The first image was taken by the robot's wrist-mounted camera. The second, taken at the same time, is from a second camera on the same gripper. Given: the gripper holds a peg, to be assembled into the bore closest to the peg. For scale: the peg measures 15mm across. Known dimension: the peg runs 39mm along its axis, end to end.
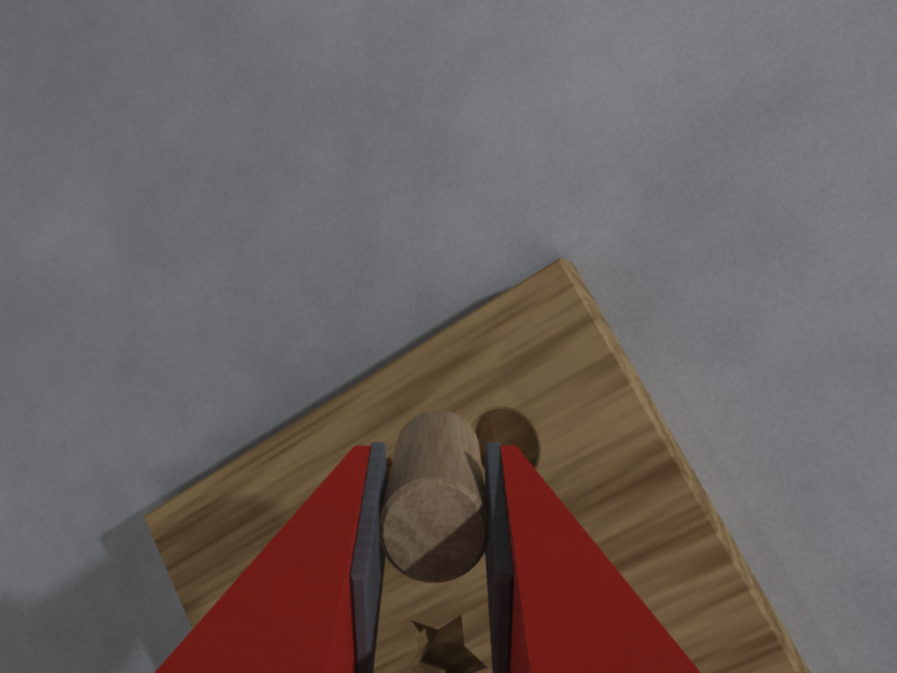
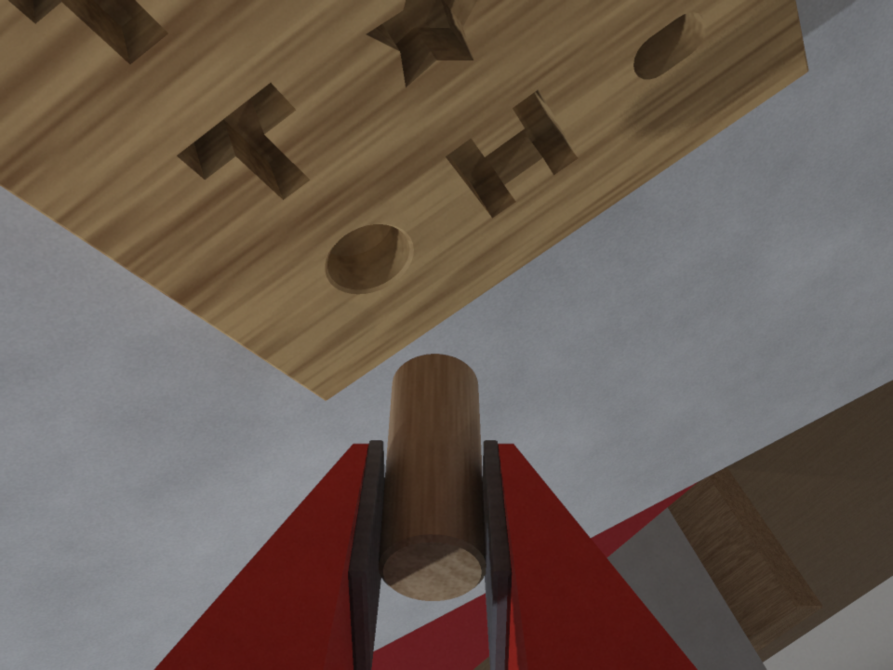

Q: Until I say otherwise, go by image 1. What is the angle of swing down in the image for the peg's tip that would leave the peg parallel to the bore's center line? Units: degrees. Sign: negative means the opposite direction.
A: 16.1

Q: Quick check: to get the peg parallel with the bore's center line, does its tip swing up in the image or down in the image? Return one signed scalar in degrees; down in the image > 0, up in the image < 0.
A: 16.1

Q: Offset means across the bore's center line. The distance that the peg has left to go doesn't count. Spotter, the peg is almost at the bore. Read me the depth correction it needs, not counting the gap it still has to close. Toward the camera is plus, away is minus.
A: +1.3 mm

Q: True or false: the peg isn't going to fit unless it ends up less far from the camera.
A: True

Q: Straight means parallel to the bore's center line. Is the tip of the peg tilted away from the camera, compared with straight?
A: Yes

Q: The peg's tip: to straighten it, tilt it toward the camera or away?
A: Toward, by 16.4°.
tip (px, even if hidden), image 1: (437, 449)
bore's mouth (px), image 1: (499, 448)
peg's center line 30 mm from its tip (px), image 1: (434, 509)
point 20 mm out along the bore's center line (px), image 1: (469, 458)
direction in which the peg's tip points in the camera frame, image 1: [0.00, -0.15, 0.99]
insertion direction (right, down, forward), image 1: [0.35, 0.03, 0.94]
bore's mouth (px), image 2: (370, 260)
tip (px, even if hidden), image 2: (435, 383)
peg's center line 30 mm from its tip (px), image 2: (433, 521)
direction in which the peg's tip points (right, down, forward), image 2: [0.00, -0.63, 0.78]
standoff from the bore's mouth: 30.9 mm
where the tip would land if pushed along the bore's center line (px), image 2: (381, 267)
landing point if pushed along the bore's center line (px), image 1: (489, 435)
